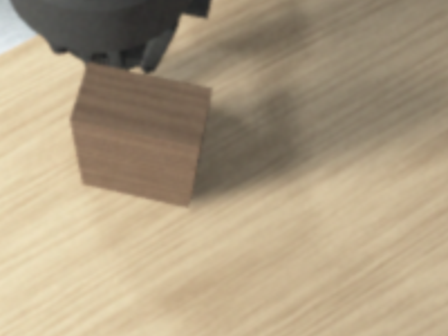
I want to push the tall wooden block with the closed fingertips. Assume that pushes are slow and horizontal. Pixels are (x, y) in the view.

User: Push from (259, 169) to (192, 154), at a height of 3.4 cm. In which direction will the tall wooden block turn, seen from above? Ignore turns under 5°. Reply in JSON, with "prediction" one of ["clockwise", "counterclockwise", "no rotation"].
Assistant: {"prediction": "no rotation"}
